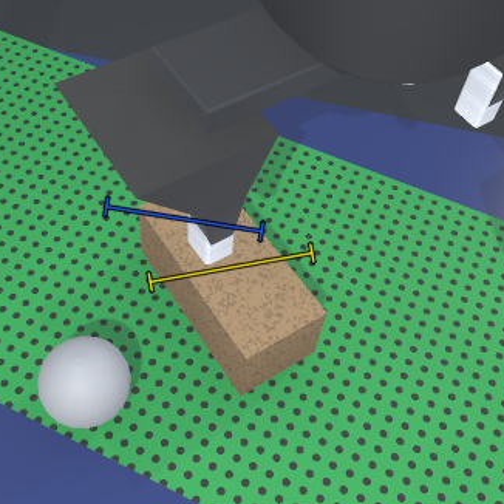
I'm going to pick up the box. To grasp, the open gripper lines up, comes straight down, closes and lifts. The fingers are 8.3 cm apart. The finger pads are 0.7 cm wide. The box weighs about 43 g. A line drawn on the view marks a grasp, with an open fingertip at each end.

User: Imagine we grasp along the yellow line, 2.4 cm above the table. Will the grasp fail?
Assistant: No
